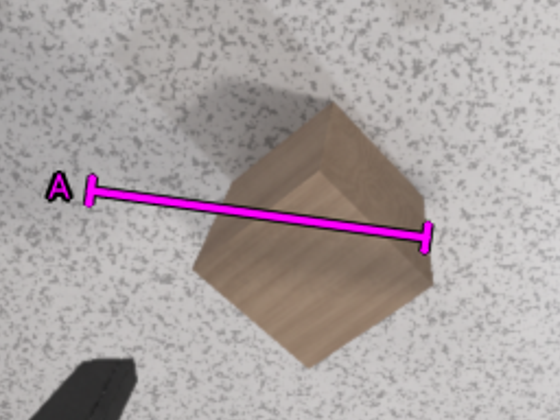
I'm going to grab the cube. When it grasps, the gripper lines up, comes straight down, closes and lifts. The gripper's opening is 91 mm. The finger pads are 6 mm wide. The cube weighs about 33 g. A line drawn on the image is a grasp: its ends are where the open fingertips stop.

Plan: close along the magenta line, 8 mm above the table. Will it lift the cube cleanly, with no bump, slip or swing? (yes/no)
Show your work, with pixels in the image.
Open fingertips: (90, 190) and (426, 237)
Way in: clear.
The fingers overlap it by 30 mm from their tips.
They meet a corner or a slope.
That's too steep for friction to hold.
Answer: no
